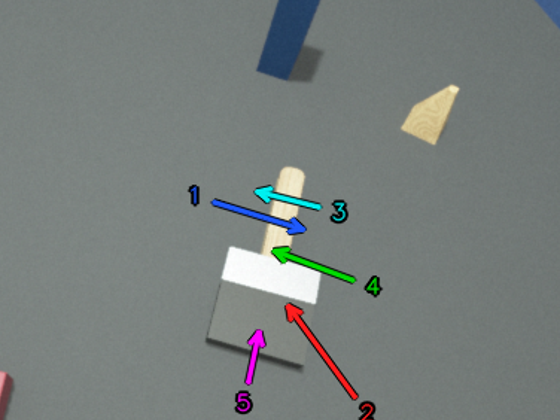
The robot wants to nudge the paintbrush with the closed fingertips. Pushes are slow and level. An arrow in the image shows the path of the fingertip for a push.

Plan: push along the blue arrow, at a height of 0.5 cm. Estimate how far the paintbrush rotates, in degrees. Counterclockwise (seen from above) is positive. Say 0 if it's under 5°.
-26
